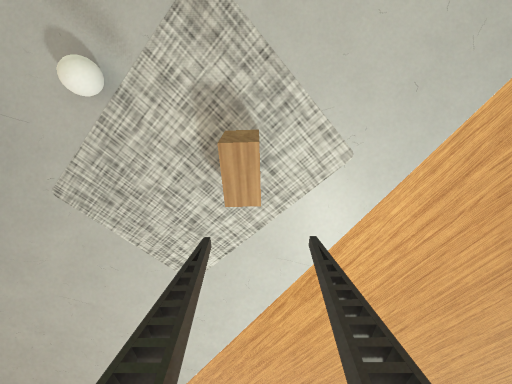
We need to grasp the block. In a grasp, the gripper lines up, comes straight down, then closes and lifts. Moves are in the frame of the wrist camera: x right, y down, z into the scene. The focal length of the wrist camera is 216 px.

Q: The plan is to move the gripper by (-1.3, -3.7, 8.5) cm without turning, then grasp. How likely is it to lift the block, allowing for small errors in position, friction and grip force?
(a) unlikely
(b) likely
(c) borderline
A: b

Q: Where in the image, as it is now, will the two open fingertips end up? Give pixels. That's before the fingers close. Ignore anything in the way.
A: (215, 187) and (276, 186)

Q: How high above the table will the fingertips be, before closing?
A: 3.0 cm

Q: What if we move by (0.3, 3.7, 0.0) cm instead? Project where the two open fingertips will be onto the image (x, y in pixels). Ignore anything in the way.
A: (215, 299) and (313, 298)

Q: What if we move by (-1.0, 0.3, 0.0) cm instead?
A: (195, 246) and (293, 245)

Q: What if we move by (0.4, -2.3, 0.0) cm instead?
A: (217, 205) and (315, 204)

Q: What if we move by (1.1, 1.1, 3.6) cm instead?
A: (234, 244) and (311, 243)

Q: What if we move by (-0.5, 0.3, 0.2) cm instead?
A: (204, 246) and (301, 245)

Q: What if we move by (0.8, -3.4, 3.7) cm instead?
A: (230, 189) and (308, 188)

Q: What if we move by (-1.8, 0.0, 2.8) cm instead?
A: (194, 233) and (276, 232)

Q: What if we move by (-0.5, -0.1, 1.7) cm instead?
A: (208, 235) and (295, 234)
